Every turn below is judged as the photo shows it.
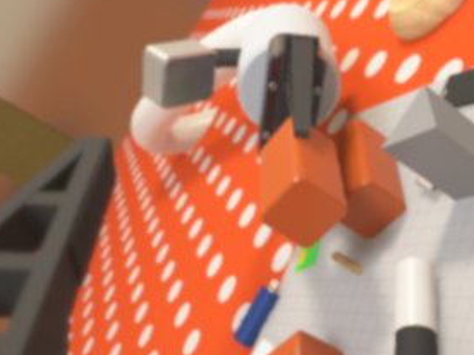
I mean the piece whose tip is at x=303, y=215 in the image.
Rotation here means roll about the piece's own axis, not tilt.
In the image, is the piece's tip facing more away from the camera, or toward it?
toward

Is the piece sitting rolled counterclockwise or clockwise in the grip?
clockwise
